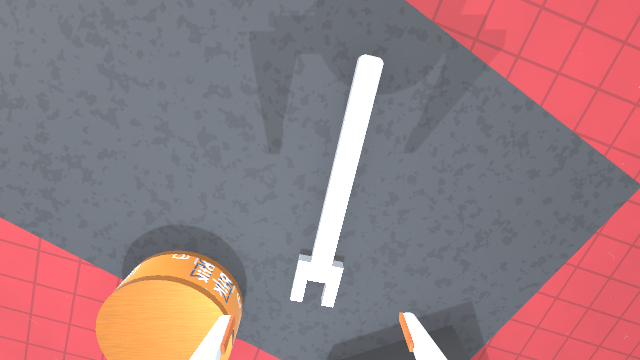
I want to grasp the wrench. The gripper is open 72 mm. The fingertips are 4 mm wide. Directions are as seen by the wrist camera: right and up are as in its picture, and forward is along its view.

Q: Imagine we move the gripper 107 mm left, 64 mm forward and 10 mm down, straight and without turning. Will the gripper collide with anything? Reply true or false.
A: true

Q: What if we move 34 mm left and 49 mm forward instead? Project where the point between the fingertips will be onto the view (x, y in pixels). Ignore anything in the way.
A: (260, 283)

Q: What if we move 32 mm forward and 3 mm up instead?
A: (317, 288)

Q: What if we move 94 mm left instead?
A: (103, 317)
